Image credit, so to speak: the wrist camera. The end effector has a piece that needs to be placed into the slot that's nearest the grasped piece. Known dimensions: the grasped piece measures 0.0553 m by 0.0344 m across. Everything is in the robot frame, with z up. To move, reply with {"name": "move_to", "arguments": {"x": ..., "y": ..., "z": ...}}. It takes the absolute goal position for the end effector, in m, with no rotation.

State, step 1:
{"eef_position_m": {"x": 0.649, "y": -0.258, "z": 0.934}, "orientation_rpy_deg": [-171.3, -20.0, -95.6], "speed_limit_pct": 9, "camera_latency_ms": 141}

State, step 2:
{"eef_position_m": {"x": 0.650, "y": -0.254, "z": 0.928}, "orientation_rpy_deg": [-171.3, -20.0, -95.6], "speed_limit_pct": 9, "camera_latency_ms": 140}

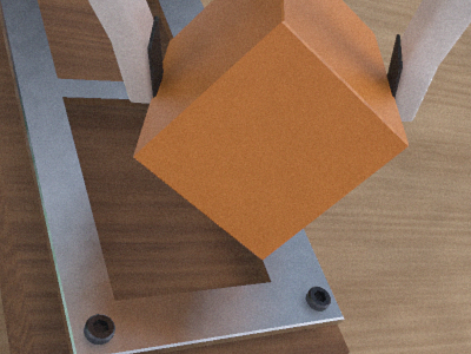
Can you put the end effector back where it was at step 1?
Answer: {"name": "move_to", "arguments": {"x": 0.649, "y": -0.258, "z": 0.934}}

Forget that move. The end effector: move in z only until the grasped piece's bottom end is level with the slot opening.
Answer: {"name": "move_to", "arguments": {"x": 0.650, "y": -0.254, "z": 0.909}}
